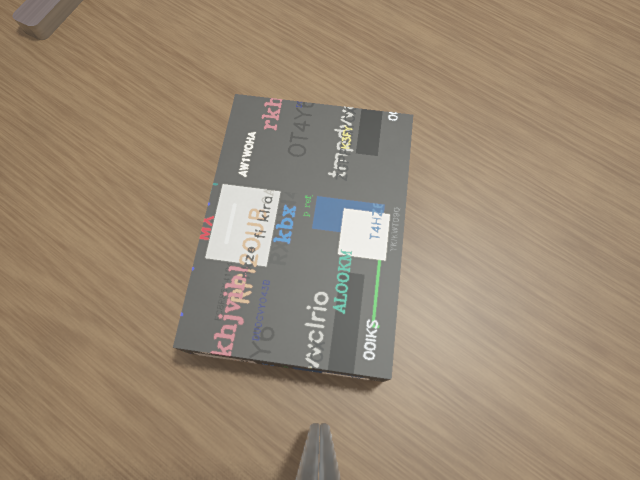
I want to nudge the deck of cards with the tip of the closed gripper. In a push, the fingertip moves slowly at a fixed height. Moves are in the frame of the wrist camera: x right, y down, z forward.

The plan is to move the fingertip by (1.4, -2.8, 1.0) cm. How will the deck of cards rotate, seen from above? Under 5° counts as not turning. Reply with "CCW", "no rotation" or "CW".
CCW

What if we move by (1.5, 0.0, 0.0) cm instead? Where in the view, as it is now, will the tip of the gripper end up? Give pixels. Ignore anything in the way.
(370, 429)

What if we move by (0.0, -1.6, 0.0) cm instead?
(319, 377)
